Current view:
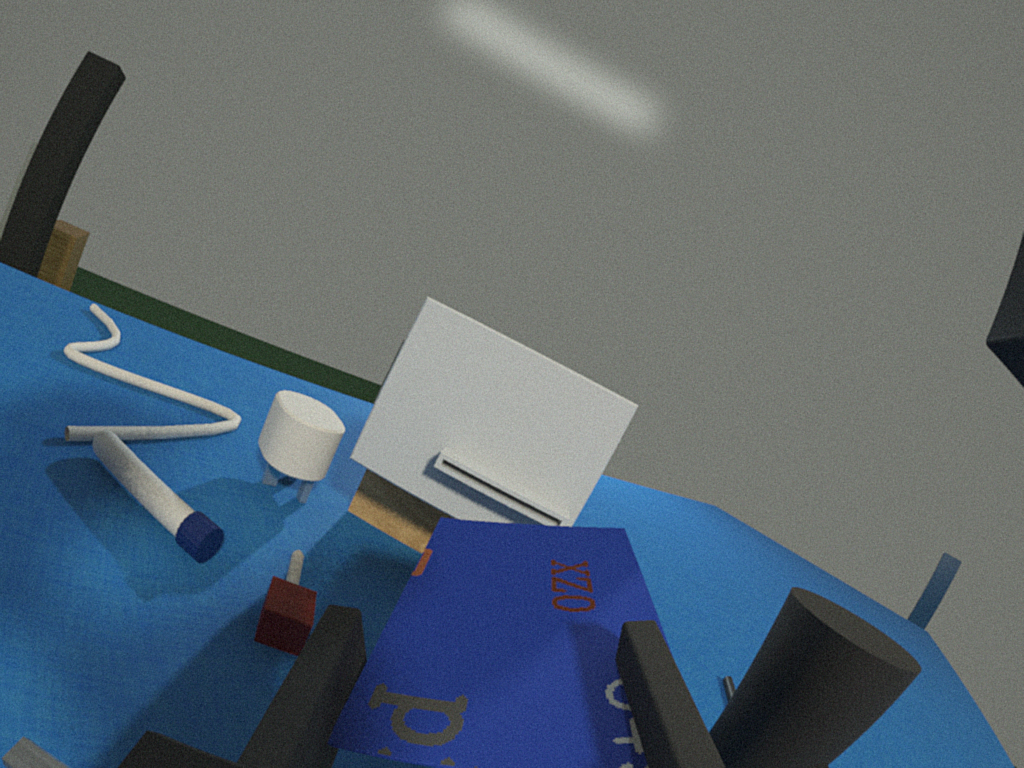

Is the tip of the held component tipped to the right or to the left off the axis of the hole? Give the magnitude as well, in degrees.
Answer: left, 0.7°
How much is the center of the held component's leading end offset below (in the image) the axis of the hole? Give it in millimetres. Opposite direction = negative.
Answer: -5.8
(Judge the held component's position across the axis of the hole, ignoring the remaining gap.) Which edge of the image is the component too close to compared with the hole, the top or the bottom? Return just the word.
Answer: top
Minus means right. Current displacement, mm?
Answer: -14.7 mm
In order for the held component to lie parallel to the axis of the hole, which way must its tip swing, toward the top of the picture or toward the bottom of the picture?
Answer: down
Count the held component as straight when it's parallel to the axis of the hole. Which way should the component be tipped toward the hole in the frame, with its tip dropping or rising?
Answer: dropping
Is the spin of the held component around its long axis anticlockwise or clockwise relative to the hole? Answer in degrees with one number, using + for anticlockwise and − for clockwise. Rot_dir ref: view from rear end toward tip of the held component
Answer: +24.5
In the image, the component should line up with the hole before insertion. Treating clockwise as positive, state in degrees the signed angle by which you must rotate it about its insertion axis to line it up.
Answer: +24.5°
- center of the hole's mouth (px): x=501, y=493
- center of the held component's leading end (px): x=532, y=525
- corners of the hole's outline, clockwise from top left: x=443, y=458, x=562, y=520, x=558, y=526, x=440, y=464
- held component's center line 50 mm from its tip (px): x=527, y=628
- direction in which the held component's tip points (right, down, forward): [0.06, -0.13, 0.99]
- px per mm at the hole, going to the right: 2.4
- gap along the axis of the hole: 58.3 mm
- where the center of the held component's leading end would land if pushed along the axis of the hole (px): x=536, y=480
